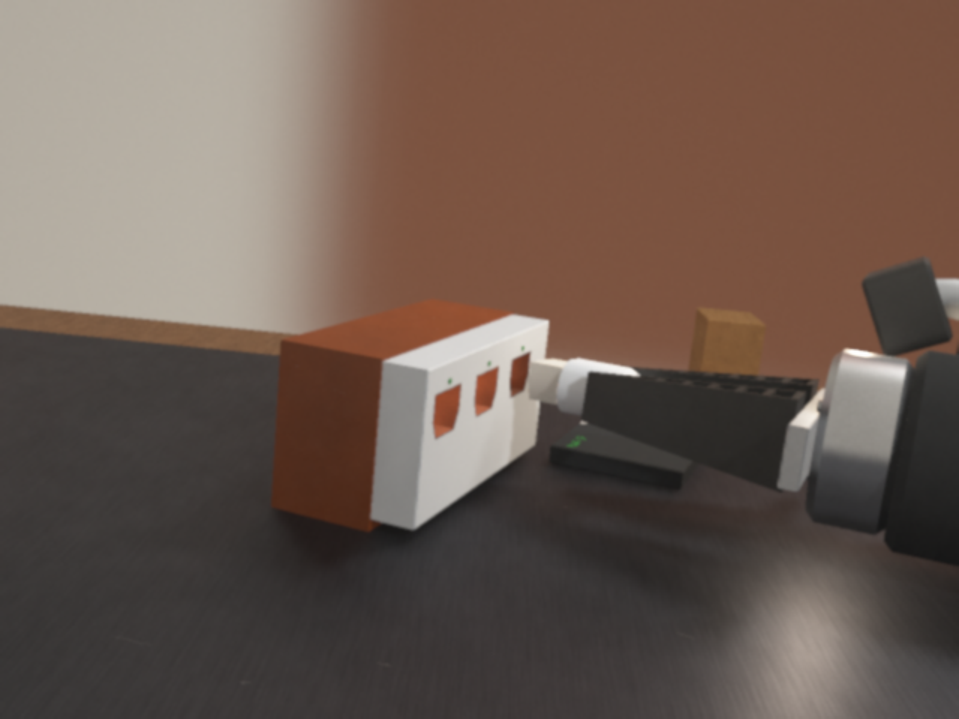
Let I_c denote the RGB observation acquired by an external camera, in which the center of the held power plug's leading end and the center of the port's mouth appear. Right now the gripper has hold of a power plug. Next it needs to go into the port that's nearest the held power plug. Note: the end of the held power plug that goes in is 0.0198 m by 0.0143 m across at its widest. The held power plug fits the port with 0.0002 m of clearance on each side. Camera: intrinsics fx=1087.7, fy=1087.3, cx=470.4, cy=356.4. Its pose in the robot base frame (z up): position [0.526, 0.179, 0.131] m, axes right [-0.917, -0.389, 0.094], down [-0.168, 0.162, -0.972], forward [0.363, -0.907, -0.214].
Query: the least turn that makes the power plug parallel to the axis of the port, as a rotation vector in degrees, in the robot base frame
[0, -1, 6]

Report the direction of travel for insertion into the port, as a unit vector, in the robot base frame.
[1.00, 0.00, 0.00]

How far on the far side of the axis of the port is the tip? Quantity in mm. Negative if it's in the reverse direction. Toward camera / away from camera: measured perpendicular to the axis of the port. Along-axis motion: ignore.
1.8

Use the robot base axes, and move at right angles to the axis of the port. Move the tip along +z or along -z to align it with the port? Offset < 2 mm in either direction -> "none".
none

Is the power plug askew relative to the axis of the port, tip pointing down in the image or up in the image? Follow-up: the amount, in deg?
1° up
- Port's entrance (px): (519, 374)
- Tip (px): (539, 378)
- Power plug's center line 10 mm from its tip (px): (563, 383)
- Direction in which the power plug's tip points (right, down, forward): [-0.87, -0.17, 0.46]
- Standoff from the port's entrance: 7.3 mm
